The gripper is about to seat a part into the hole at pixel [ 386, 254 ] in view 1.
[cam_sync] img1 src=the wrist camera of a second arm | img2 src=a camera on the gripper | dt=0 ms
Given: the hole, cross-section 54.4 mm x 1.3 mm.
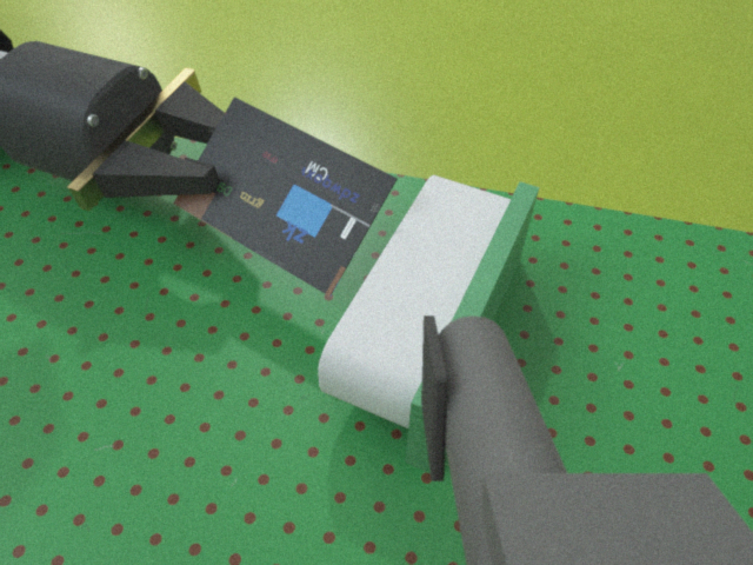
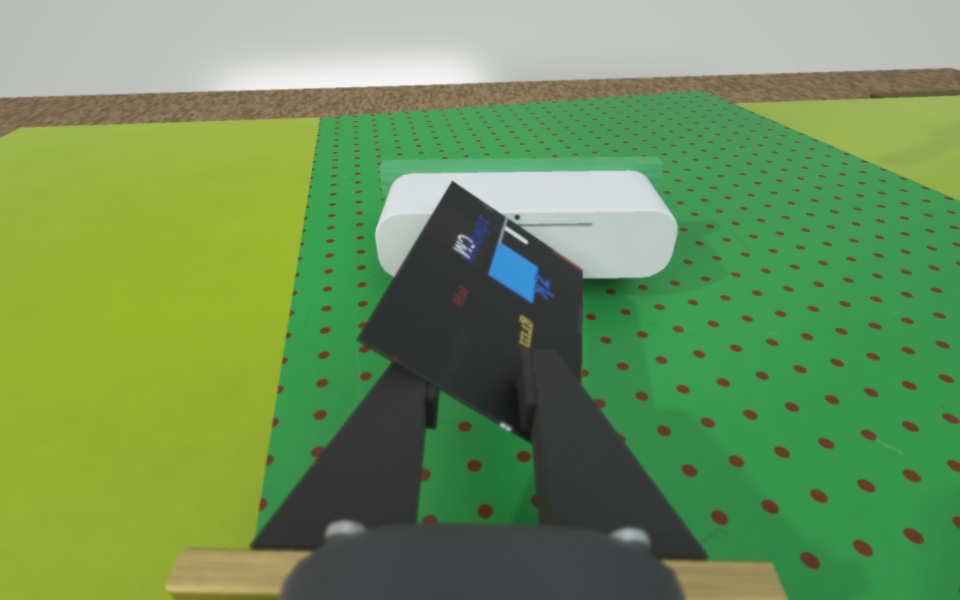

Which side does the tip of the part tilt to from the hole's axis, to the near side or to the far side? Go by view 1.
near side

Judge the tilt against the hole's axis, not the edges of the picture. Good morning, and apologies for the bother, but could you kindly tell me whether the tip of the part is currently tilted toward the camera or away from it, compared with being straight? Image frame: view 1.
Toward

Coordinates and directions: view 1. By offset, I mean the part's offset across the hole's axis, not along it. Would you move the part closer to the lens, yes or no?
No

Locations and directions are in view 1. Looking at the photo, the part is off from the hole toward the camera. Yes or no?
Yes

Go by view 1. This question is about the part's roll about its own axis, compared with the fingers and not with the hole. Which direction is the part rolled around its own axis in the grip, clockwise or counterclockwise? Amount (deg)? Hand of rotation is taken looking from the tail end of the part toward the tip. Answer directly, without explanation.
clockwise, 30 degrees

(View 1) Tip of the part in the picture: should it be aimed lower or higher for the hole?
higher

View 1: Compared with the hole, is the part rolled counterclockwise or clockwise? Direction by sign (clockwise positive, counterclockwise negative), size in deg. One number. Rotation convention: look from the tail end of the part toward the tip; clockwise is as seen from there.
33

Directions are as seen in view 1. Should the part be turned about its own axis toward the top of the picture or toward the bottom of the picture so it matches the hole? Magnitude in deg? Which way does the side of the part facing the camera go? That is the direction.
up, 33 degrees
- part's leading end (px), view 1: [363, 237]
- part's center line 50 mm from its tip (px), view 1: [266, 184]
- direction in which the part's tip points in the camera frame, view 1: [0.82, 0.47, -0.33]
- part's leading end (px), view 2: [518, 226]
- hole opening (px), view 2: [516, 225]
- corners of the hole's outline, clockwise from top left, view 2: [444, 224], [590, 223], [589, 226], [444, 228]
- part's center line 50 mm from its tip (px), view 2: [498, 309]
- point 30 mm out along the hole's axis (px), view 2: [522, 269]
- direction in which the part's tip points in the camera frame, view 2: [0.17, -0.54, 0.82]
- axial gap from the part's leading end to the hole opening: 10 mm
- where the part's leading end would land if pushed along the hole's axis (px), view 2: [517, 213]
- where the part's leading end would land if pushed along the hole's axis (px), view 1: [386, 245]

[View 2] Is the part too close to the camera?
Yes.
